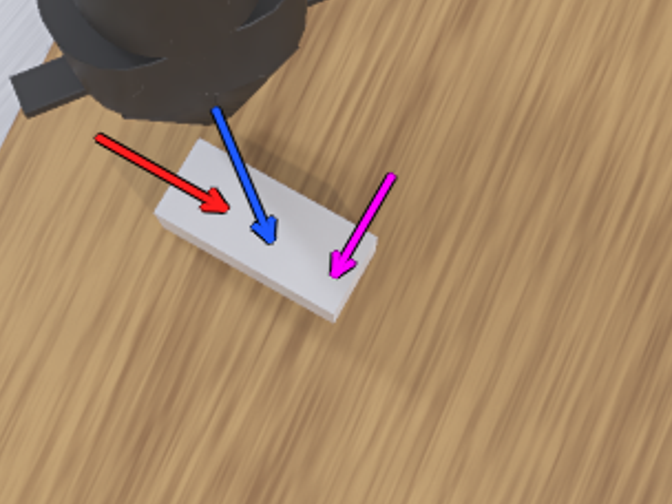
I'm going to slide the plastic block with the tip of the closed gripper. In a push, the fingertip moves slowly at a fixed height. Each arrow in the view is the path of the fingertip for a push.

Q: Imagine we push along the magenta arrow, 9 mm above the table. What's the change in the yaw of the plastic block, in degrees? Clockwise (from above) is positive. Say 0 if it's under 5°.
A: 32
